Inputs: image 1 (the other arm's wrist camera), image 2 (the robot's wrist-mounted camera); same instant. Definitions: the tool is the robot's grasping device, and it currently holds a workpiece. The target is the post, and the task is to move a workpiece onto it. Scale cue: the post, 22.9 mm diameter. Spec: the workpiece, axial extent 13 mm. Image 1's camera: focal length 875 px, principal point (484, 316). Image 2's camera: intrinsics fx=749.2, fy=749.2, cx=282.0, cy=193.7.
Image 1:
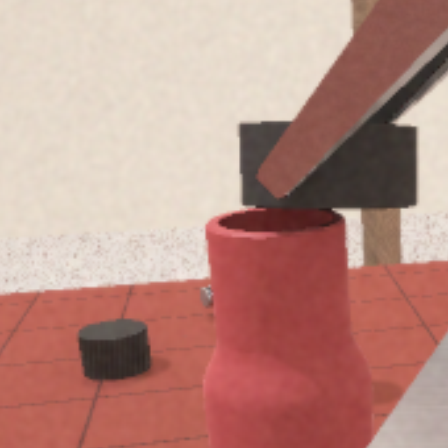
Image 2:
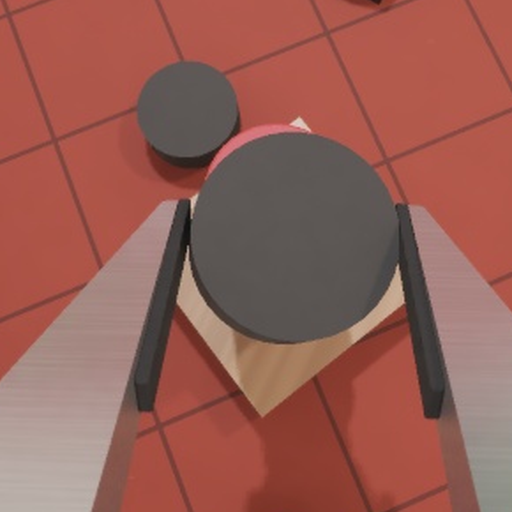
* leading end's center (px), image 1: (330, 205)
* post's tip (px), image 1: (276, 219)
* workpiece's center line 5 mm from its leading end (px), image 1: (330, 174)
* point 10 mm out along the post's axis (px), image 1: (271, 158)
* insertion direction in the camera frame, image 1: [0.00, 0.95, 0.32]
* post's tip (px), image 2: (276, 192)
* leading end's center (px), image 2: (283, 248)
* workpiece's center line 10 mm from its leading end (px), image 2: (294, 236)
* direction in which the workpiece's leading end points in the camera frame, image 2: [-0.14, 0.22, 0.96]
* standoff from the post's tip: 2.3 mm
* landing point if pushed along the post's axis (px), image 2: (283, 250)
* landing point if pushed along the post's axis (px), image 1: (331, 218)
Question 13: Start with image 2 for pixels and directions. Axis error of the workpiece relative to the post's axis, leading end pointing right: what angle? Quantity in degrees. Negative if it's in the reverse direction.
-9
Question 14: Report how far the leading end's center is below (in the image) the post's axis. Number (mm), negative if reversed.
+9.2
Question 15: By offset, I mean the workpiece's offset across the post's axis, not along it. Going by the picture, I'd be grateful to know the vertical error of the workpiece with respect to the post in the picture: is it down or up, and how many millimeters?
Down, 9.2 mm
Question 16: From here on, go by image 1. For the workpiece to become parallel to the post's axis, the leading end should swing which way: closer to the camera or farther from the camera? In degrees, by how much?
8° farther
